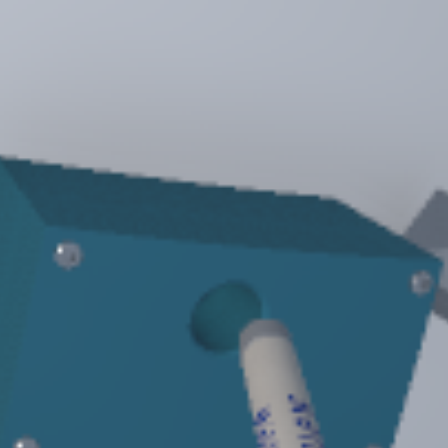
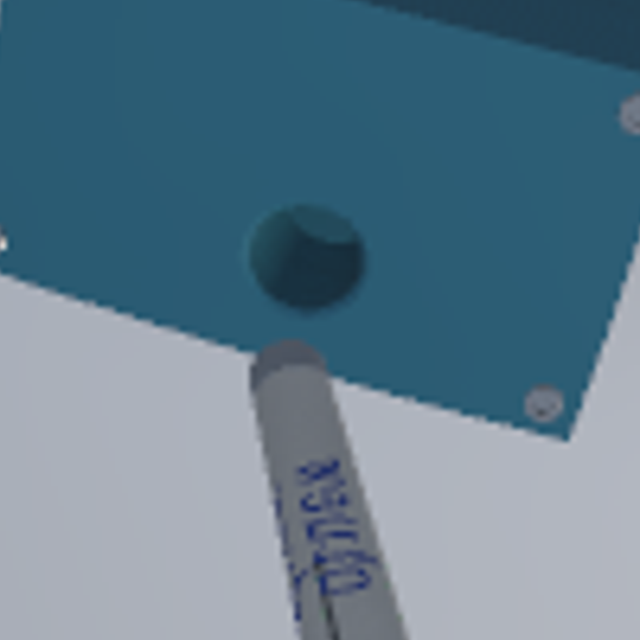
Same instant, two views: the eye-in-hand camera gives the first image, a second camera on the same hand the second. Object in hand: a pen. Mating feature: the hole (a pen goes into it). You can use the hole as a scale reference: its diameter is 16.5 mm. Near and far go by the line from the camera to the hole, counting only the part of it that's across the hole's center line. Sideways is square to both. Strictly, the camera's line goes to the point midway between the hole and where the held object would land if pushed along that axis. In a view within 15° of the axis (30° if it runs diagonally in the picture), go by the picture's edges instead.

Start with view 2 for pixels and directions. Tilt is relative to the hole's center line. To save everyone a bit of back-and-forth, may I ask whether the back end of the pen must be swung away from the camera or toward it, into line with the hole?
Away
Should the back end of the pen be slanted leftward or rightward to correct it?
It should be slanted leftward.
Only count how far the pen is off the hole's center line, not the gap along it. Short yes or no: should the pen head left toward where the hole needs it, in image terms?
Yes
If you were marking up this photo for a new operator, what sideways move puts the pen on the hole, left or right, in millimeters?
Left, 4.2 mm
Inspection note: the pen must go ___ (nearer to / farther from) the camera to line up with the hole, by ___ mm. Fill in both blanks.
Nearer to, 4.6 mm
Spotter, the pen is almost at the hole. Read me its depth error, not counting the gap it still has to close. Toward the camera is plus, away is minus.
-4.6 mm
